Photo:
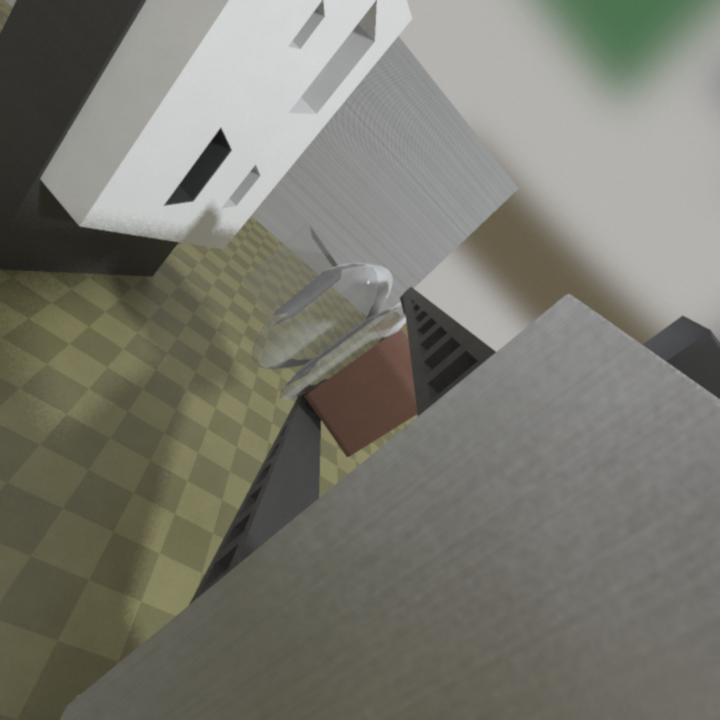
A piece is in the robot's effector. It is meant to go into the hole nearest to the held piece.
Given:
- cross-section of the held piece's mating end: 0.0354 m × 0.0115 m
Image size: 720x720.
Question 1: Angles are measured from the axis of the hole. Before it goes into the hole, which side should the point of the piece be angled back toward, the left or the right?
It should be angled back toward the left.
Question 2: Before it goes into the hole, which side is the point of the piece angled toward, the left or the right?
It's angled toward the right.
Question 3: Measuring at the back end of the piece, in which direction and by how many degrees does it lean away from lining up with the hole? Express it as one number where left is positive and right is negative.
+6°
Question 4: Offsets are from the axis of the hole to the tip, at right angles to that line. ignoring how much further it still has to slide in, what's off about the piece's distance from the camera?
it's too far
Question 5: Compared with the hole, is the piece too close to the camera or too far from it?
Too far
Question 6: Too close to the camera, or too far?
Too far.
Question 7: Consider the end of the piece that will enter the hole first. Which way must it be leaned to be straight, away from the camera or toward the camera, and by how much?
Away from the camera, 4°
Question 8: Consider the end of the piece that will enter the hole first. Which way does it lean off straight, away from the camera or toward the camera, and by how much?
Toward the camera, 4°
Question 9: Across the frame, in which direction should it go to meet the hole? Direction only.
left
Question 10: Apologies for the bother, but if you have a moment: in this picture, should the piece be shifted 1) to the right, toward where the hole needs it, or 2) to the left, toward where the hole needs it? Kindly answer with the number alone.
2
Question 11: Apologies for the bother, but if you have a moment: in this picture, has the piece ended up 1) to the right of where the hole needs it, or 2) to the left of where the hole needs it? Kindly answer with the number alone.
1
